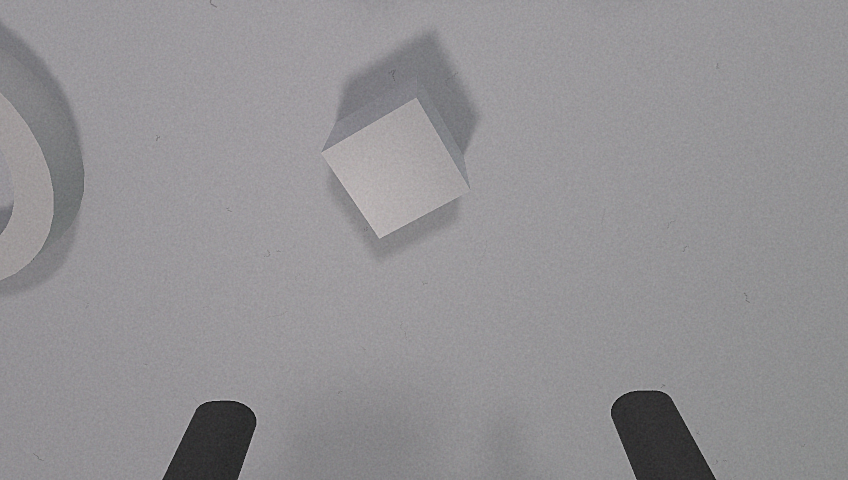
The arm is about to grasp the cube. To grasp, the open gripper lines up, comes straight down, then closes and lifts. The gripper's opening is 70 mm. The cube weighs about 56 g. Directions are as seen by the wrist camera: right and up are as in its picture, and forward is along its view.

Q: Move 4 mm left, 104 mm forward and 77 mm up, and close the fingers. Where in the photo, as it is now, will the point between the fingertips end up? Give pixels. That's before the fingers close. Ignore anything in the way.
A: (417, 124)

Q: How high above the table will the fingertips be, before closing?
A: 26 mm

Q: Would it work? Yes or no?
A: No
